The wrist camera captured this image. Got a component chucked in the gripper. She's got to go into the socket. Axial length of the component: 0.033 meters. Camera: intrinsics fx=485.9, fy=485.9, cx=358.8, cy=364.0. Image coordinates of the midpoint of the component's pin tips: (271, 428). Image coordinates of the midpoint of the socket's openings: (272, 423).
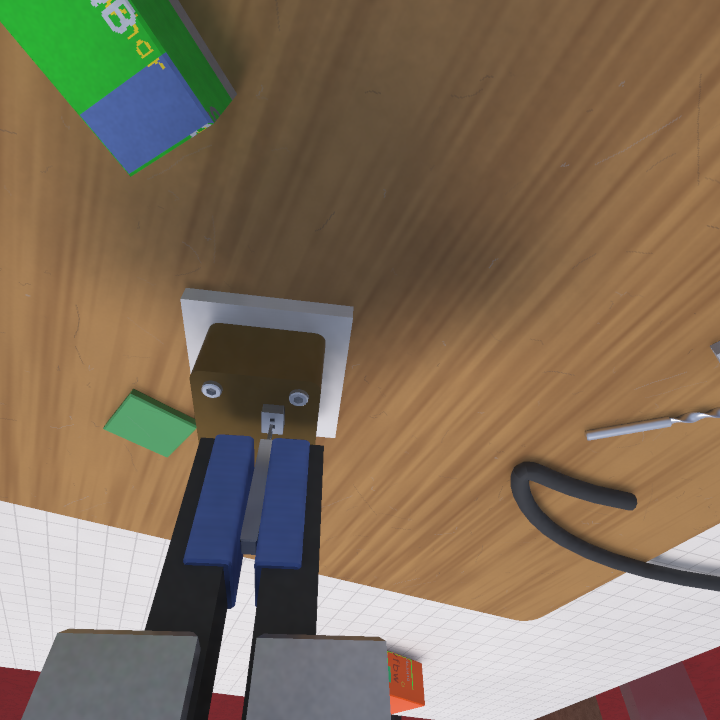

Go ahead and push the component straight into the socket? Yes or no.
Yes. It's lined up and straight, so push it straight in.

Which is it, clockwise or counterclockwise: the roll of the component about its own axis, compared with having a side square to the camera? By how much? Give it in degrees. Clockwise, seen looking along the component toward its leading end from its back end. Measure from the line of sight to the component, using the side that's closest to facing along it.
Can't tell exactly from this view: probably between 6° clockwise and 23° counterclockwise. I'd look again from closer, or from another side.

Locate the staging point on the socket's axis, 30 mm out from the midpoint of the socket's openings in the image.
(252, 528)

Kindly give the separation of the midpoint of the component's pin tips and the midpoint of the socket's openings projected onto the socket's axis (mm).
1.7

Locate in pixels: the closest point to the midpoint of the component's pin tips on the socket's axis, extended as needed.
(271, 428)
